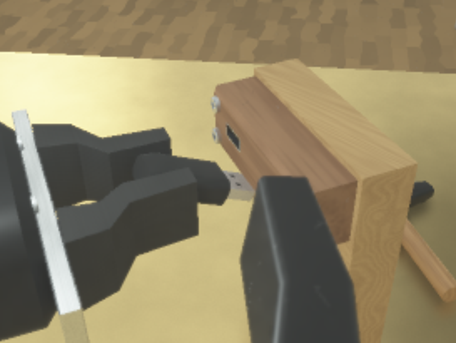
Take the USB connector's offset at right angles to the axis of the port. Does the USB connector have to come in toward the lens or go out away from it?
out

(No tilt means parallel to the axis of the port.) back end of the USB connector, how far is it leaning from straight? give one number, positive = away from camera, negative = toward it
-18°

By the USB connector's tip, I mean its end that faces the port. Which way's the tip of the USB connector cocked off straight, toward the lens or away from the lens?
Away

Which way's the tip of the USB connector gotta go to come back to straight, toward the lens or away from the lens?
Toward

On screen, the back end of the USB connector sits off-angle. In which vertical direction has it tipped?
Up

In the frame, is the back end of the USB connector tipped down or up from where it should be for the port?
up

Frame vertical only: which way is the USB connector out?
Toward the bottom

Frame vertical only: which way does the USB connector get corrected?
Toward the top

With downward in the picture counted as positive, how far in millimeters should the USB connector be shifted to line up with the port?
-19 mm
